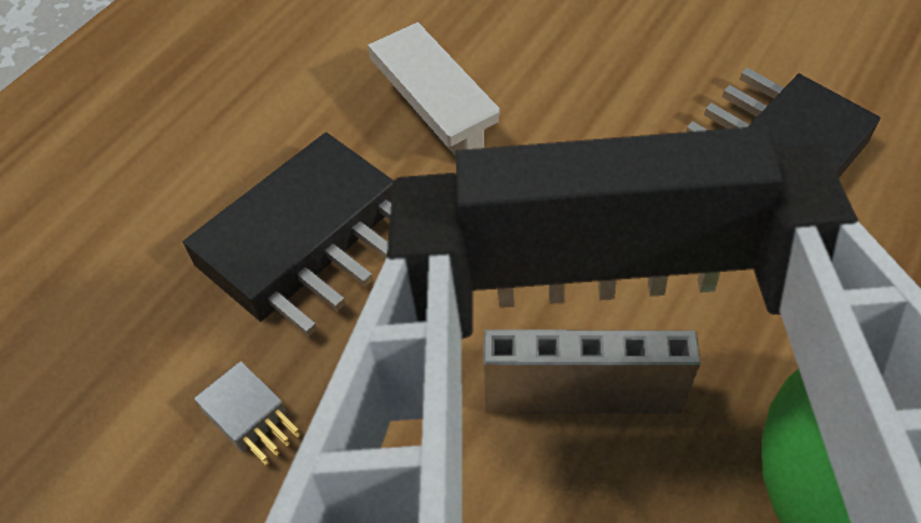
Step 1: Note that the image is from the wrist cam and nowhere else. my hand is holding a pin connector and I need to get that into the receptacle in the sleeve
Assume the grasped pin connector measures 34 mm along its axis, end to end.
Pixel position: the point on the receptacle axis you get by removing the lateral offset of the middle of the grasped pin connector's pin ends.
(603, 280)
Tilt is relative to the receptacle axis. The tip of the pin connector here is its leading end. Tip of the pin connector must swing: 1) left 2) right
1
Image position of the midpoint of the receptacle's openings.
(591, 346)
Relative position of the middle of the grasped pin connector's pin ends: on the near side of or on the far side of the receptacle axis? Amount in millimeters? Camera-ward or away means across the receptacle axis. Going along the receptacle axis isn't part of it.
2 mm to the near side
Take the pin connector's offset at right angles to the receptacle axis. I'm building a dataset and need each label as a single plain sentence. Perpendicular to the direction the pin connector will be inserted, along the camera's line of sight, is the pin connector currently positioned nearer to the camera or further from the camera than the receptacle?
It is positioned nearer to the camera.
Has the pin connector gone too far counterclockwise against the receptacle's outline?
Yes
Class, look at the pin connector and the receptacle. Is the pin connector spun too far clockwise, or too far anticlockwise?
anticlockwise
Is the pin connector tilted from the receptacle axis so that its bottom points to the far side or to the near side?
far side
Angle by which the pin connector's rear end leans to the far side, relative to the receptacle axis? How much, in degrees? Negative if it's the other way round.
-4
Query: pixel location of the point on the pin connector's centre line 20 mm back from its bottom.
(611, 224)
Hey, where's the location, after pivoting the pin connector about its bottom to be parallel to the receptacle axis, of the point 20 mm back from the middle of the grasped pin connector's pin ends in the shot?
(620, 218)
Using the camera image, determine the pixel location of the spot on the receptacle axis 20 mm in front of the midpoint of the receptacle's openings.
(602, 286)
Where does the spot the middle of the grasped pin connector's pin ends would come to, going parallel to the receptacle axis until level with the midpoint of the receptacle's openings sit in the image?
(593, 358)
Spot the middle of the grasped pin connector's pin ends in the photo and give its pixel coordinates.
(606, 293)
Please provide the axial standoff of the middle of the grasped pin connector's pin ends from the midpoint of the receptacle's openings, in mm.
22
